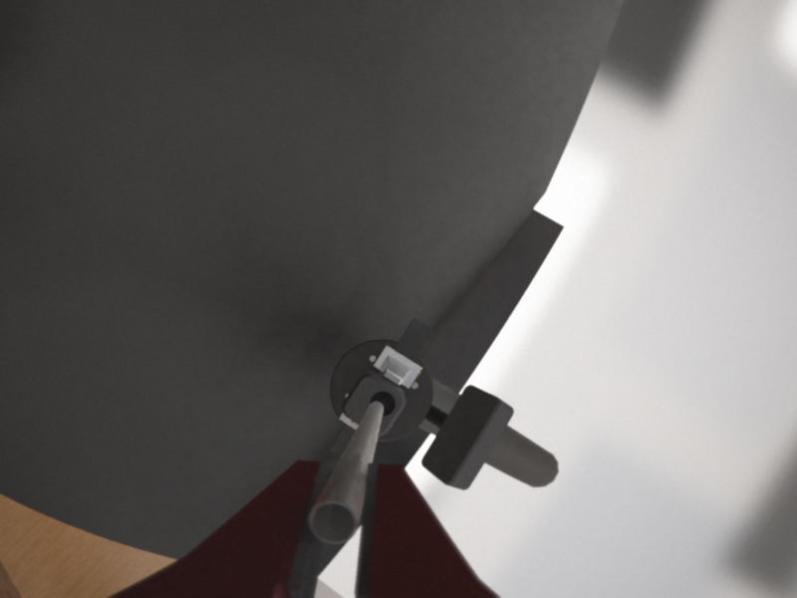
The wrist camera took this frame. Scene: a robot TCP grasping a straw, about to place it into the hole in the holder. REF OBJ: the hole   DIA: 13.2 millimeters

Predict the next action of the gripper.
Move the straw 2.4 mm to the right. Then slide it straight in.
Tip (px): (376, 408)
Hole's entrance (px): (382, 403)
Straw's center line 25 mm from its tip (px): (373, 416)
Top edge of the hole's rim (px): (382, 391)
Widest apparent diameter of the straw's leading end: 15 px
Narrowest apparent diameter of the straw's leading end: 14 px
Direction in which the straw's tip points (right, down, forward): [-0.01, 0.15, 0.99]
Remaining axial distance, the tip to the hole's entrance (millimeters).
Can't tell exactly from nearly end-on: probably 11 to 33 mm. A side view would help.
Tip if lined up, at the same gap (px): (381, 408)
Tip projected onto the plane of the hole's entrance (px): (378, 404)
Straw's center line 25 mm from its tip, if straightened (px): (373, 416)
